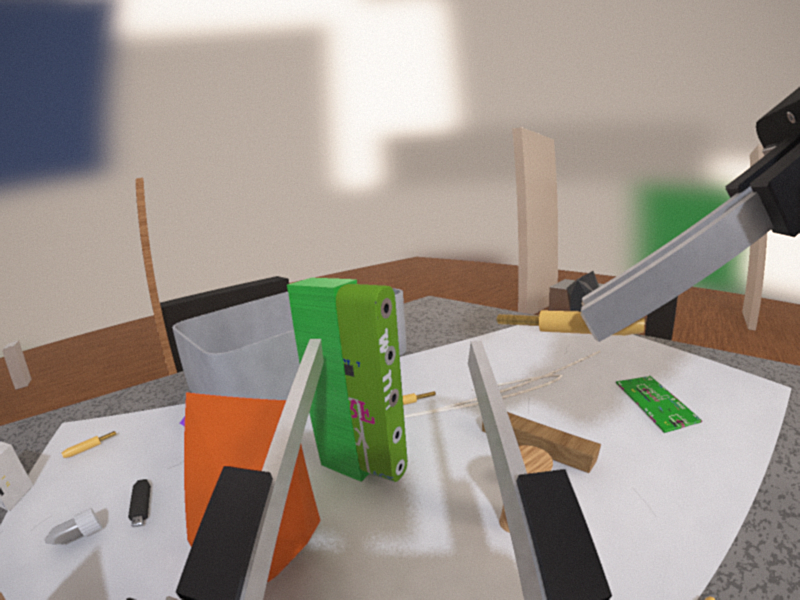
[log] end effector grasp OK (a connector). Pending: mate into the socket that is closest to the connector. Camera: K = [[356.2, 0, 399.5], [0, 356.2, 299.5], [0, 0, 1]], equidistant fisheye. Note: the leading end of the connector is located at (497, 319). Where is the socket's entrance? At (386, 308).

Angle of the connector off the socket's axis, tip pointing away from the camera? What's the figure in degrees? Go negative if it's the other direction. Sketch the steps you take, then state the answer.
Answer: If it were straight, the connector would be seen about 76° from end-on
It's seen about 70° from end-on
Its tail end leans 76 - 70 = 6° closer to the camera, so its tip points farther from the camera
=> 6

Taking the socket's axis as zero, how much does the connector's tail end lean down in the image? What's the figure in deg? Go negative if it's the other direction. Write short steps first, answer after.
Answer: Tip at (497, 319)
50 mm back along its center line: (623, 324)
If it were straight, that would be at (622, 329)
The difference has a component of 5.4 px up in the image
At about 2.76 px/mm, that's 5.4 / 2.76 = 2.0 mm
Its tail end leans asin(2.0 / 50) = 2° that way, so its tip points down in the image
=> -2

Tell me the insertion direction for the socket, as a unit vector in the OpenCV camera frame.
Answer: [-0.86, -0.07, 0.50]

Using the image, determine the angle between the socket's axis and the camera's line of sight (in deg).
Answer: 58

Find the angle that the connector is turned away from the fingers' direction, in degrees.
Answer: 31

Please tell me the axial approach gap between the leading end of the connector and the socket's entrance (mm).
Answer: 52.5

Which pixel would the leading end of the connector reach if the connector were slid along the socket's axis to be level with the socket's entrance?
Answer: (386, 308)

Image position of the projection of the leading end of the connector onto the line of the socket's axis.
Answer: (497, 318)

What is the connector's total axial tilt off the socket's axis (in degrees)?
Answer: 6
